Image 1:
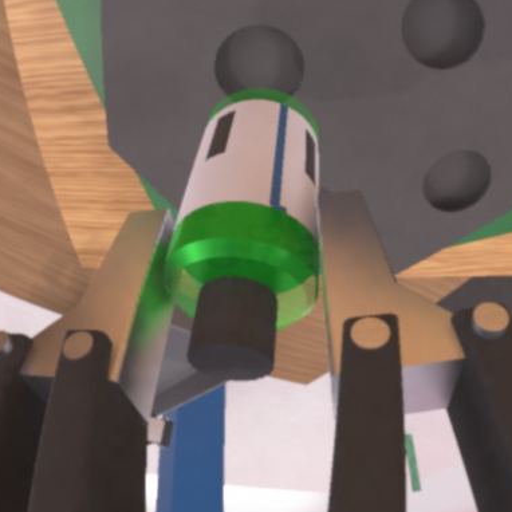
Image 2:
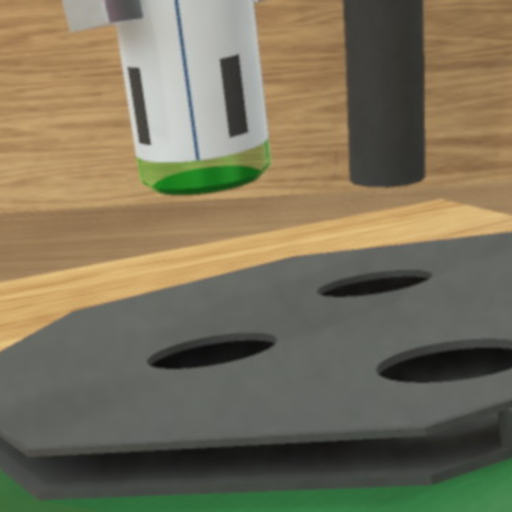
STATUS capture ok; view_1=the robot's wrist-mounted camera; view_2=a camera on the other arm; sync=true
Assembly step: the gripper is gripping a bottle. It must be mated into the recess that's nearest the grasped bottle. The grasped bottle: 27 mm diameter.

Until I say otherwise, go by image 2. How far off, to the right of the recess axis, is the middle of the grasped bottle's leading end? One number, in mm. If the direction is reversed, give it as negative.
+5.0
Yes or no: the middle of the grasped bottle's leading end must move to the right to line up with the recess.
no
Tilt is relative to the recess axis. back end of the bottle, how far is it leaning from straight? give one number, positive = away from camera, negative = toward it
-9°
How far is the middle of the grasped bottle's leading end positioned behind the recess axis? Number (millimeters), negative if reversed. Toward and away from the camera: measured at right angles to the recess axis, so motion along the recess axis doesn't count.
-3.0
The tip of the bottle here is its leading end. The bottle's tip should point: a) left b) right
b
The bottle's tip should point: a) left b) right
b
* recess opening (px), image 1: [259, 68]
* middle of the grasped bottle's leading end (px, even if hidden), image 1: [262, 132]
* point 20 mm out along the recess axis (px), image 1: [255, 89]
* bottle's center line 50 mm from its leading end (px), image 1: [237, 304]
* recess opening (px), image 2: [212, 350]
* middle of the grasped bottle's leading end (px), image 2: [206, 180]
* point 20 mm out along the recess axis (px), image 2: [196, 259]
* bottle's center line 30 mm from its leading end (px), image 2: [186, 30]
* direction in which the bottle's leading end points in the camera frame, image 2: [0.13, 0.91, 0.40]
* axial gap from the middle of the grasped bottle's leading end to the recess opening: 36.2 mm
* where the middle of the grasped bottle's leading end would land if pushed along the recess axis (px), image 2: [235, 349]
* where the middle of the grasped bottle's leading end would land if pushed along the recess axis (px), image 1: [268, 83]
